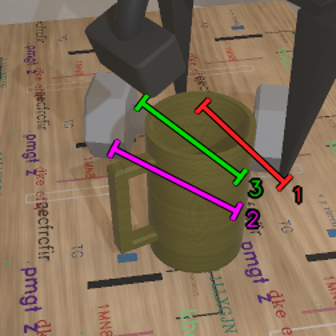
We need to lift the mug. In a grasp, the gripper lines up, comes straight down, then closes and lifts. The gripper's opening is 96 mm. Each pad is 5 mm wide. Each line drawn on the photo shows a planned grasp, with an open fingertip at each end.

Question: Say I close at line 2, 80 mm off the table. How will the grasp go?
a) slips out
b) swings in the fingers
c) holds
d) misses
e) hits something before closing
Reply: c
